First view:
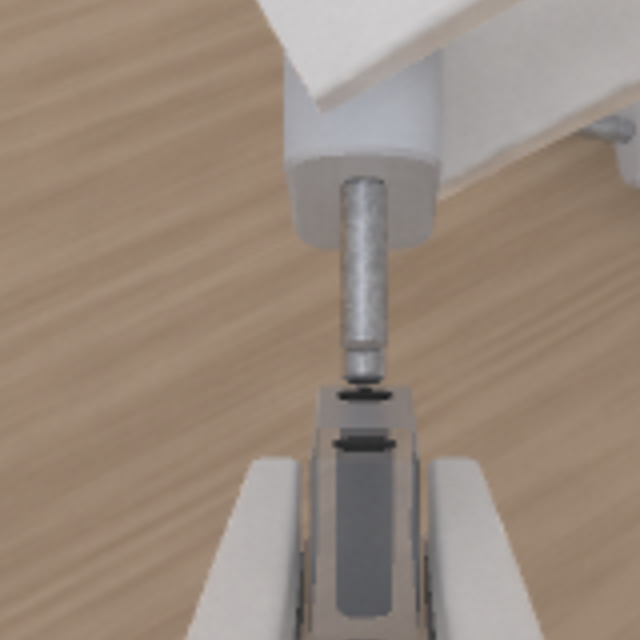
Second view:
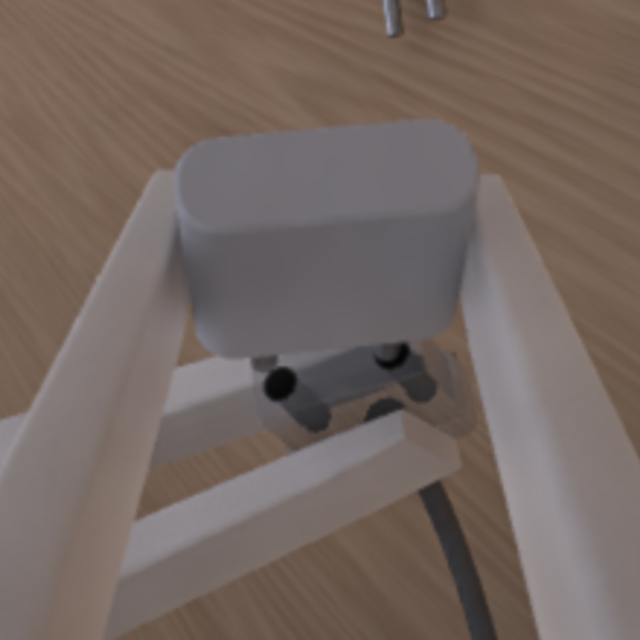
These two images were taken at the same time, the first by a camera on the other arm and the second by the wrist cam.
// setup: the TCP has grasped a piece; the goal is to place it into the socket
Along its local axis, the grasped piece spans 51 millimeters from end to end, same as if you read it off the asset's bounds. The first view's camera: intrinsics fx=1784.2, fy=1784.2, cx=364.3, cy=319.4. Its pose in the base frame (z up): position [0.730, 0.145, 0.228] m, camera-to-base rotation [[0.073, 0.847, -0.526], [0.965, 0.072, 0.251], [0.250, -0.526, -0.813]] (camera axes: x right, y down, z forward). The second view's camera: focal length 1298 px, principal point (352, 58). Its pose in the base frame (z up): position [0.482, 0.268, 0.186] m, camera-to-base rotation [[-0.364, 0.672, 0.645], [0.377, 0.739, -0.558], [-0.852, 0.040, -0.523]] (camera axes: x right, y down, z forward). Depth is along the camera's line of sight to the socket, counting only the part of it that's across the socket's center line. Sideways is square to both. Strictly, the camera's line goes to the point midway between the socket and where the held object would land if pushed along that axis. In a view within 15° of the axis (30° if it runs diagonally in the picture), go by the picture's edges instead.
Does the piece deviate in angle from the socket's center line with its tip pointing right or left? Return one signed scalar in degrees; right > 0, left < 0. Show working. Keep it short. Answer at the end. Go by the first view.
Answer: Tip at (363, 367)
20 mm back along its center line: (363, 165)
If it were straight, that would be at (363, 158)
The difference has a component of 0.0 px right
At about 10.46 px/mm, that's 0.0 / 10.46 = 0.0 mm
Its back end leans asin(0.0 / 20) = 0° that way
So: 0
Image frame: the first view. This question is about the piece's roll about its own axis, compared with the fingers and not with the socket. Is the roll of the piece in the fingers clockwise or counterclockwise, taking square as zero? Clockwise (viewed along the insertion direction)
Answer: counterclockwise
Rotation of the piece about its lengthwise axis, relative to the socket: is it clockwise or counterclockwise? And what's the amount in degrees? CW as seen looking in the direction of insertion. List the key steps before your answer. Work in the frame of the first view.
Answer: Across its tip, its midline runs from (341, 367) to (385, 367)
Matched to the socket, that would run from (341, 367) to (385, 367)
So it's rolled about 0°
So: 0°
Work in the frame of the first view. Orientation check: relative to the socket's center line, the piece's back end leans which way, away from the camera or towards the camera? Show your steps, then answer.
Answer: If it were straight, the piece would be seen about 77° from end-on
It's seen about 99° from end-on
Its back end leans 99 - 77 = 22° away from the camera, so its tip points towards the camera
So: away
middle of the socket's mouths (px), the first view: (364, 418)
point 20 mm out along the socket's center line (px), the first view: (364, 211)
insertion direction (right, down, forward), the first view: [0.00, 0.98, 0.19]
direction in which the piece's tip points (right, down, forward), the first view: [0.00, 0.98, -0.19]
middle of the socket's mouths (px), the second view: (335, 368)
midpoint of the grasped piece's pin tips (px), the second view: (325, 355)
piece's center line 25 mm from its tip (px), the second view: (326, 274)
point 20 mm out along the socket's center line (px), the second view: (286, 317)
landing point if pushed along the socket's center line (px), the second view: (337, 367)
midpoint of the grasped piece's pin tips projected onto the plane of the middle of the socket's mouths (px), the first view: (363, 417)
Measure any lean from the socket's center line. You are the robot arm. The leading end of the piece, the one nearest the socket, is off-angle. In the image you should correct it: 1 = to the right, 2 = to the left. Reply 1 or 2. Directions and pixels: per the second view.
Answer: 1
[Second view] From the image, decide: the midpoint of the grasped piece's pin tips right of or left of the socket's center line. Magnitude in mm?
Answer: 0.3 mm right
